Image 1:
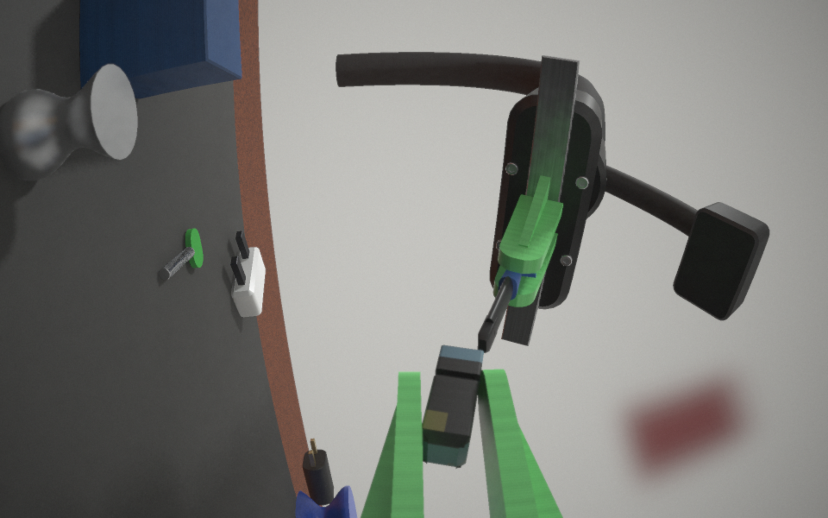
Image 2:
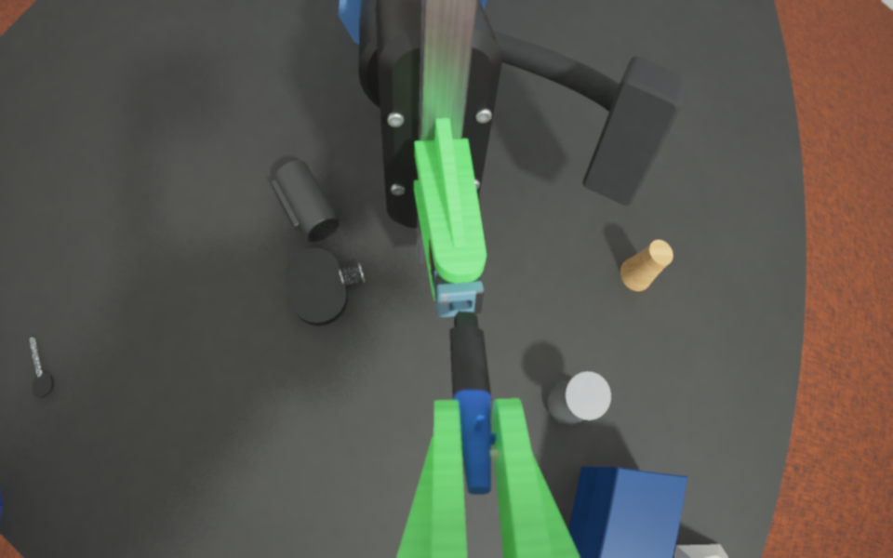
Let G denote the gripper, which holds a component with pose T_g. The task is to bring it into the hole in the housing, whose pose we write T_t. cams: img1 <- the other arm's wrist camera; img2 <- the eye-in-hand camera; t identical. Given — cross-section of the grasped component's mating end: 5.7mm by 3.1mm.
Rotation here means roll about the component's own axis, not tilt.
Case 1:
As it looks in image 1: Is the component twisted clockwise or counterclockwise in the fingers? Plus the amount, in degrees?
6° counterclockwise
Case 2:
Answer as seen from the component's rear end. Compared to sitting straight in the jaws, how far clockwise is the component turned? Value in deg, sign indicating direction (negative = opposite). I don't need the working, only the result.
6
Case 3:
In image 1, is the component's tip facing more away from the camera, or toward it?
Toward
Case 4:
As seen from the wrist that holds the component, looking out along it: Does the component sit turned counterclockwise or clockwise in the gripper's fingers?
Clockwise
